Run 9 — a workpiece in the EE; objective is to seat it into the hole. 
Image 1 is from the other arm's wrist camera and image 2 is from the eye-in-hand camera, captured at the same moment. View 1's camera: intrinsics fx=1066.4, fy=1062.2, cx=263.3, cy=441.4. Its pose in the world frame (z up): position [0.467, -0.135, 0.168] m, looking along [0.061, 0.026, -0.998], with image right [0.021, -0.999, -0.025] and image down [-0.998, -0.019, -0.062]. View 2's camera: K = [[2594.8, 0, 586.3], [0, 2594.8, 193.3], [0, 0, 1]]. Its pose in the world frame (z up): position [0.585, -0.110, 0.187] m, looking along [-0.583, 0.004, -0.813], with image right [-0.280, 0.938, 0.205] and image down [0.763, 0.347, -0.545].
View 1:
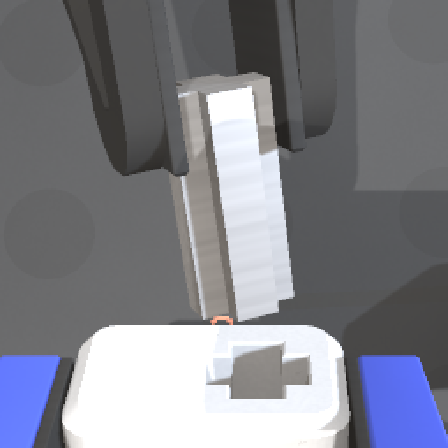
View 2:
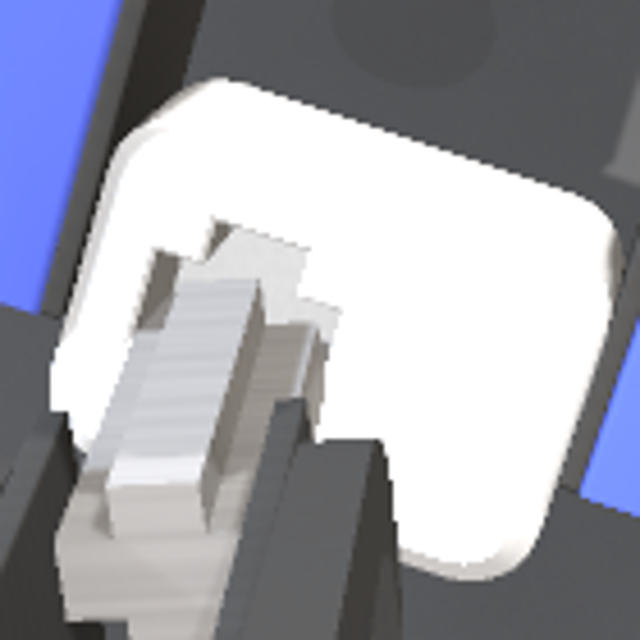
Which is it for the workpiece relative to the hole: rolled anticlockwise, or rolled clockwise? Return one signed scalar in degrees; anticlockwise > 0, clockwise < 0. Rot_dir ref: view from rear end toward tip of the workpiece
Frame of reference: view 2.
21
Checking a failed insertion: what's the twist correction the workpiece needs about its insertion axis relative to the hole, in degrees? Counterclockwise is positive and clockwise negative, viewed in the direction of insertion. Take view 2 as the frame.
-21°
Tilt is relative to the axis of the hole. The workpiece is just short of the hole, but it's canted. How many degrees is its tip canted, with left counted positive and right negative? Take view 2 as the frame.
+4°
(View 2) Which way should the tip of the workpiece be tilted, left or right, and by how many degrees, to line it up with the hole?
Right, 4 degrees
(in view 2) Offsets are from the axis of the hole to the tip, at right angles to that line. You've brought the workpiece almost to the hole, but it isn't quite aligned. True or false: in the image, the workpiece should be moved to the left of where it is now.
True
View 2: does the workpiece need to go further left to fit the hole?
yes
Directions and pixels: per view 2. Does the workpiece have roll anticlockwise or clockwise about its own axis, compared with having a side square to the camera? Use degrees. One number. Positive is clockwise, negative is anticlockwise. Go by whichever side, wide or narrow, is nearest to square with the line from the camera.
-22
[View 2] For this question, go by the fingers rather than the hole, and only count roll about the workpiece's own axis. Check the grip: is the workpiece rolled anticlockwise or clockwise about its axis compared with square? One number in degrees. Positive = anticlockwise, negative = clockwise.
0
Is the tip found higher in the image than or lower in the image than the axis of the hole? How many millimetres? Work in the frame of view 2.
1 mm higher
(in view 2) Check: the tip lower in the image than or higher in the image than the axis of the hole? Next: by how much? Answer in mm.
1 mm higher
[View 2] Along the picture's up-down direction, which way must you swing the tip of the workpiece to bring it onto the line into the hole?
Downward
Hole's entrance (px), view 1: (256,368)
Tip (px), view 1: (241,301)
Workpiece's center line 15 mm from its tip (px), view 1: (226,192)
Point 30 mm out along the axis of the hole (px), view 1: (255,165)
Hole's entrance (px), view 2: (235,327)
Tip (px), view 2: (231,362)
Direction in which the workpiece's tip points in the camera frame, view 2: [0.01, -0.40, 0.92]
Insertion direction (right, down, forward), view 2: [0.09, -0.24, 0.97]
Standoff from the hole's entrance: 12 mm
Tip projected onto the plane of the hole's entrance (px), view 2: (265,314)
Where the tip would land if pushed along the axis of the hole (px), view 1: (242,375)
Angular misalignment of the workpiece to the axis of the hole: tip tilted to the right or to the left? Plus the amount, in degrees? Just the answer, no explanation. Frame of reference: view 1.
7° right
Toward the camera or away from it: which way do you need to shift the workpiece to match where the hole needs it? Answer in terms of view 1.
Away
